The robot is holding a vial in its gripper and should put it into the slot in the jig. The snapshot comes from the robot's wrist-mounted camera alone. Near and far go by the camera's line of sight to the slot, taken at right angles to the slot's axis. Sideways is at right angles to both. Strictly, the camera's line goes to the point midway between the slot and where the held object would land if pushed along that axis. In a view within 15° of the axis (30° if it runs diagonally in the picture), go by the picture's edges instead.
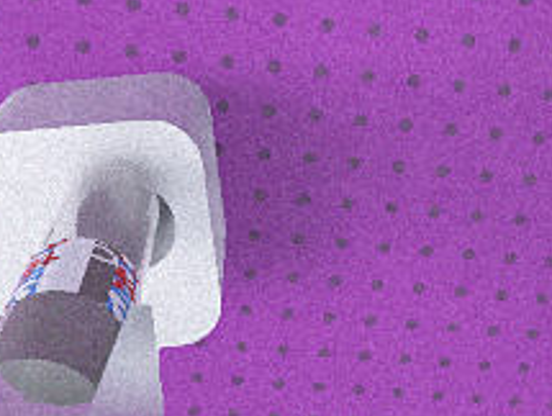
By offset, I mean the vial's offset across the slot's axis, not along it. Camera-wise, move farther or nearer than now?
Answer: Farther
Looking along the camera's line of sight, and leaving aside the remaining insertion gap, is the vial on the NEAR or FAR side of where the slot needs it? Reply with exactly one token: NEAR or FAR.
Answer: NEAR
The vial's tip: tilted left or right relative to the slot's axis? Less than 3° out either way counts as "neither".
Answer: neither
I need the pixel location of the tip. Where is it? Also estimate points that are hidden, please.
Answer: x=110, y=207
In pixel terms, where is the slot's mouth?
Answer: x=125, y=228
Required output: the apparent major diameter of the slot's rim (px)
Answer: 101 px
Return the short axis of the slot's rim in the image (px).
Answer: 89 px
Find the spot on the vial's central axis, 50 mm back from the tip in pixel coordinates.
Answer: x=51, y=375
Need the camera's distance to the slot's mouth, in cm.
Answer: 15.9 cm
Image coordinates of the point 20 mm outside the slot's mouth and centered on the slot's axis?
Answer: x=108, y=284
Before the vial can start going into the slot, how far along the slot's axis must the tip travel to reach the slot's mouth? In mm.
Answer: 2 mm
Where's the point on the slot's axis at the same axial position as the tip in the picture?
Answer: x=124, y=234
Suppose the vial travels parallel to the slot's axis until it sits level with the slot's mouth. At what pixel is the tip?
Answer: x=112, y=201
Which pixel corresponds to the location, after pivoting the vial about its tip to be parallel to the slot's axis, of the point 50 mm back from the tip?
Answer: x=46, y=381
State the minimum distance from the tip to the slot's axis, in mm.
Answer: 6 mm
